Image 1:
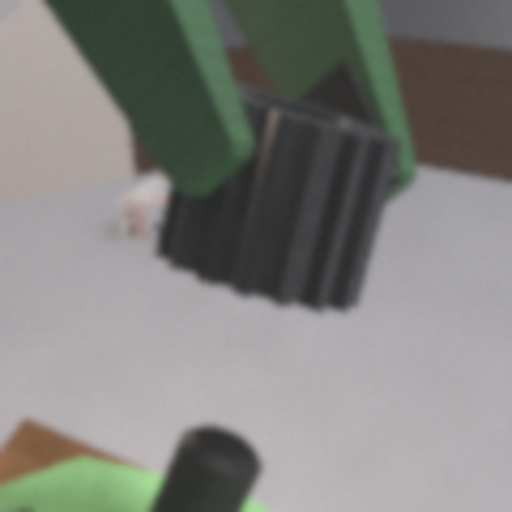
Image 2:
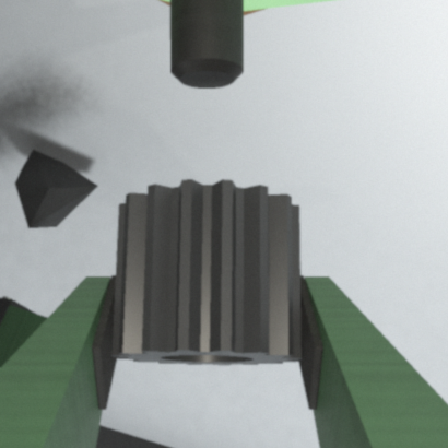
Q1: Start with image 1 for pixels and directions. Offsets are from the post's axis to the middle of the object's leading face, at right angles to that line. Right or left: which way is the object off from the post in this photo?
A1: It's off to the left.
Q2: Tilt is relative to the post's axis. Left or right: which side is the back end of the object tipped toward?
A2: Left
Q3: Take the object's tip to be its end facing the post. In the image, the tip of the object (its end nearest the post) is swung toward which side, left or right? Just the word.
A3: right
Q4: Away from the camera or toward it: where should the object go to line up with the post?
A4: Toward it
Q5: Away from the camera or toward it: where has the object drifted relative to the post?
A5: Away from it
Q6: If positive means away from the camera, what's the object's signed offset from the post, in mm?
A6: +4.7 mm
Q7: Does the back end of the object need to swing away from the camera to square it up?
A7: No
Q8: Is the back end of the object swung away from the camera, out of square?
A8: Yes
